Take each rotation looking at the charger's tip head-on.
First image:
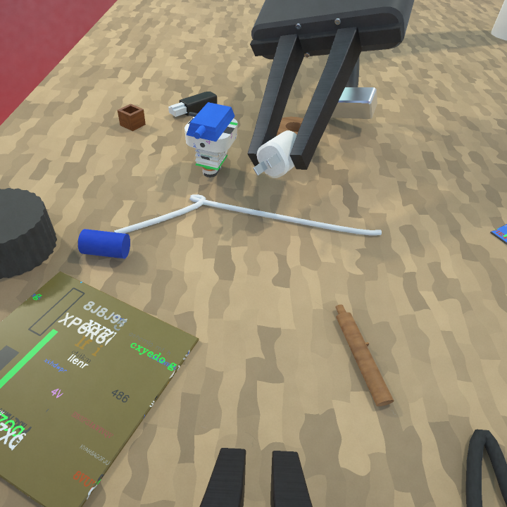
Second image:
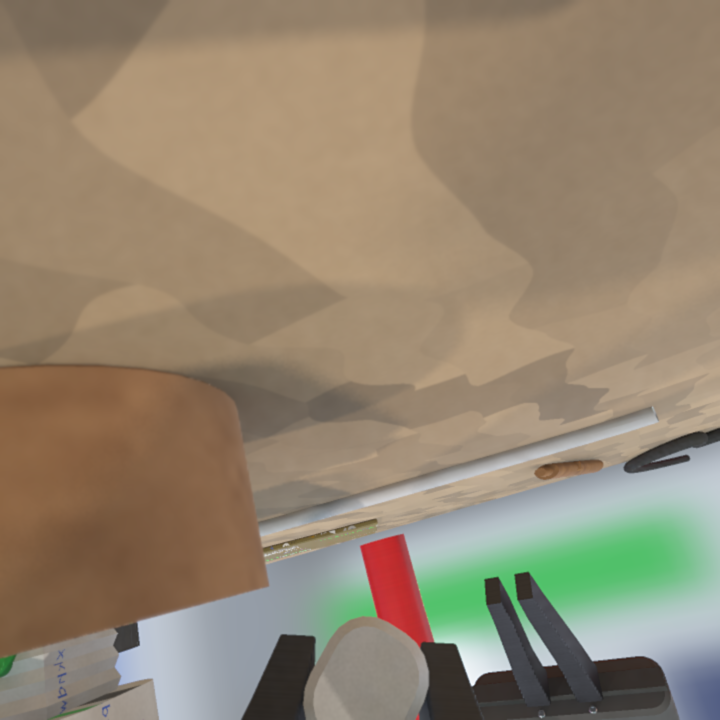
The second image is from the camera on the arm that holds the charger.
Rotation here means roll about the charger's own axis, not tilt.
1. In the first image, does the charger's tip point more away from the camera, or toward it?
Toward
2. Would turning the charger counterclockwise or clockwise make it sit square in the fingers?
Clockwise
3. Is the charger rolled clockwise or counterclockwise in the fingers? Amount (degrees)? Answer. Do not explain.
Counterclockwise, 28 degrees
